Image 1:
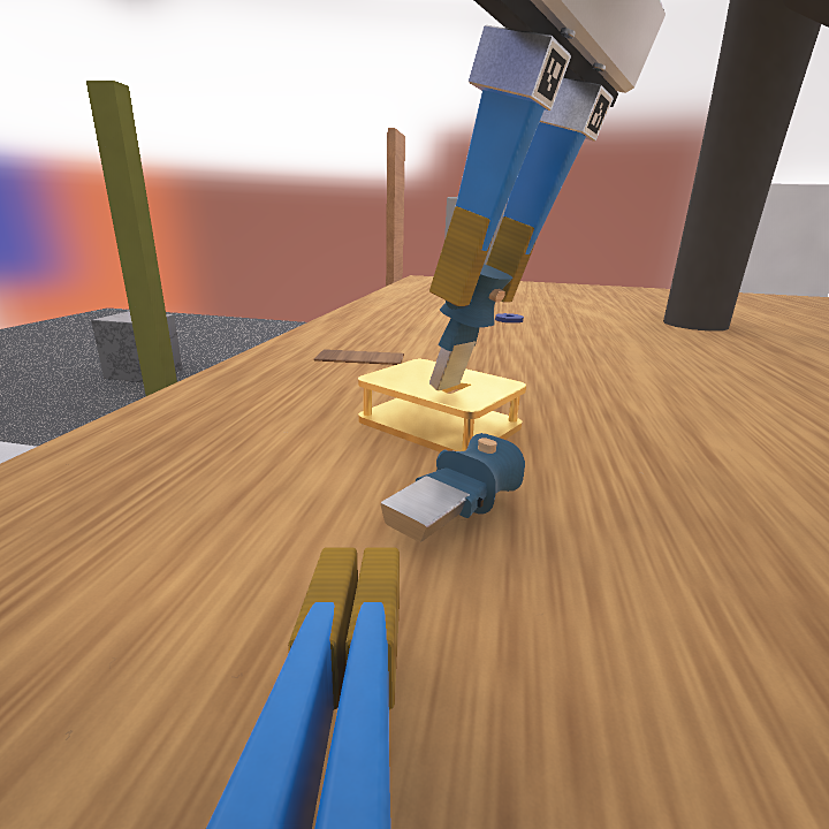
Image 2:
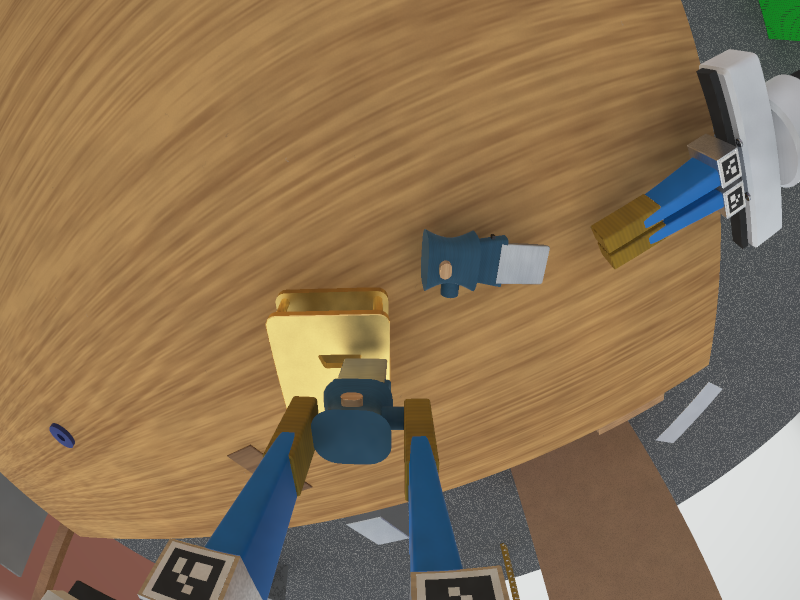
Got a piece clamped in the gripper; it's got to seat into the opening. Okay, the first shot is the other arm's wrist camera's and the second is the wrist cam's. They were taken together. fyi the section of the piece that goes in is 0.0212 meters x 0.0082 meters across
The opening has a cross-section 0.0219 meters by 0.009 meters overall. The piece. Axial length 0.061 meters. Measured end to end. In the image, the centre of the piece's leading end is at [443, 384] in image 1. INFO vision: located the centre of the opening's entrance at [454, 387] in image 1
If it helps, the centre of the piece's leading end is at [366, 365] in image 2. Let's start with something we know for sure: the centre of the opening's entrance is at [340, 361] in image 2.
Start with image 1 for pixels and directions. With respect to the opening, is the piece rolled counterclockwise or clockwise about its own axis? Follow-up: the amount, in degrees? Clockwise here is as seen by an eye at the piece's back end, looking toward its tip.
0 degrees
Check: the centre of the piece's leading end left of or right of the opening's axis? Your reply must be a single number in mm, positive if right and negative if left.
-6
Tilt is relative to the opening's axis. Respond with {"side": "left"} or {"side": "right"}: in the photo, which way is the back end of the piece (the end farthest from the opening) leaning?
{"side": "right"}
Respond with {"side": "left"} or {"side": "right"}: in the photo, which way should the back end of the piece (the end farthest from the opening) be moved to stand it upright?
{"side": "left"}
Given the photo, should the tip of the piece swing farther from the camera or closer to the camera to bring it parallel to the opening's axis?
closer
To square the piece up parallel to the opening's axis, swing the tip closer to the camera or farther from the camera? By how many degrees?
closer, 6 degrees
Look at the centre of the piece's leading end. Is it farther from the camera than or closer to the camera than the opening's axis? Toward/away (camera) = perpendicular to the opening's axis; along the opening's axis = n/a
closer
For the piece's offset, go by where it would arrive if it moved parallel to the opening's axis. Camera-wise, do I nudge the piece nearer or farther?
farther
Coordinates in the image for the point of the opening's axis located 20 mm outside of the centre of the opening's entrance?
[457, 351]
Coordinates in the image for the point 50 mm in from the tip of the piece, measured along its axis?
[476, 291]
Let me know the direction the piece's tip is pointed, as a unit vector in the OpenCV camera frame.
[-0.28, 0.84, 0.47]
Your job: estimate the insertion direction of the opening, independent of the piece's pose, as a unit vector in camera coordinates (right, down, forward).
[-0.03, 0.93, 0.37]
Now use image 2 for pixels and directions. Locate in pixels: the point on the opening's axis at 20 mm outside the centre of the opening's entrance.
[337, 388]
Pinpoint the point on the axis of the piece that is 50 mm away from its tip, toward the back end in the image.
[354, 421]
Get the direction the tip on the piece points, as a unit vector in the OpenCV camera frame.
[0.00, -0.25, 0.97]
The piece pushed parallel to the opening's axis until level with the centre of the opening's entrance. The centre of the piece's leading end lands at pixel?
[366, 359]
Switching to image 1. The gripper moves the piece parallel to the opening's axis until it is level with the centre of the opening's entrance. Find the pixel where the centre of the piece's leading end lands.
[442, 394]
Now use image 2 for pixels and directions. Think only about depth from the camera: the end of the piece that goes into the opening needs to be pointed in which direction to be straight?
Toward the camera
